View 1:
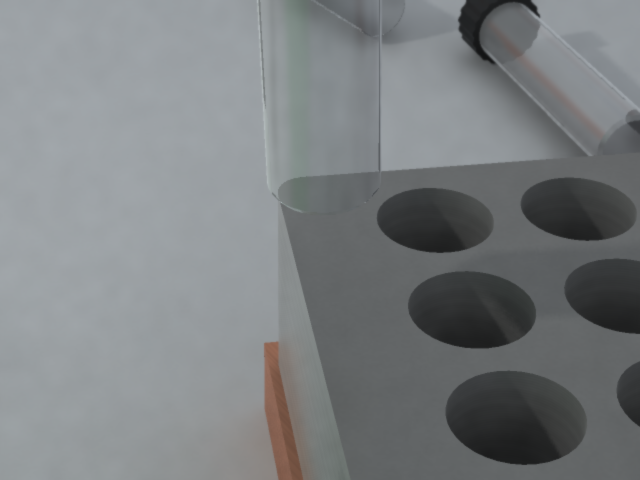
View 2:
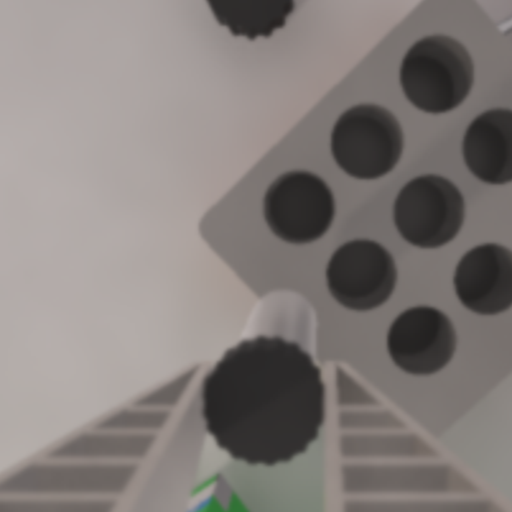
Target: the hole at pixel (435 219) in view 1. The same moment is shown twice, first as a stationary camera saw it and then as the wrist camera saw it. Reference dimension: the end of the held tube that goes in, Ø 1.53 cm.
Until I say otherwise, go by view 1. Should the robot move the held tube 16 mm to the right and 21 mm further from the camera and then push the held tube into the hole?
No. Swing the held tube's rear end 2° to the right and 2° further from the camera, pivoting on its leading end. Then make that move, and push it straight in.
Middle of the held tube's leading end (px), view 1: (324, 185)
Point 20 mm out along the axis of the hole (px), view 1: (443, 104)
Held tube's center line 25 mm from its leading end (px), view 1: (319, 19)
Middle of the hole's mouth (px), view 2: (299, 207)
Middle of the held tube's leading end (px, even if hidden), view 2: (283, 322)
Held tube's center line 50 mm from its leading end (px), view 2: (271, 374)
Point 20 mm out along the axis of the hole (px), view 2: (297, 207)
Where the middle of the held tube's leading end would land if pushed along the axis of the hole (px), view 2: (286, 312)
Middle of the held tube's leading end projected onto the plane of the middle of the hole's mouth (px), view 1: (322, 294)

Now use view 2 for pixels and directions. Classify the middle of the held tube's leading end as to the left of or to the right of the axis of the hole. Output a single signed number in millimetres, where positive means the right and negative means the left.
-3

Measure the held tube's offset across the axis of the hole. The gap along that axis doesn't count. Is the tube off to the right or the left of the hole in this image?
The left
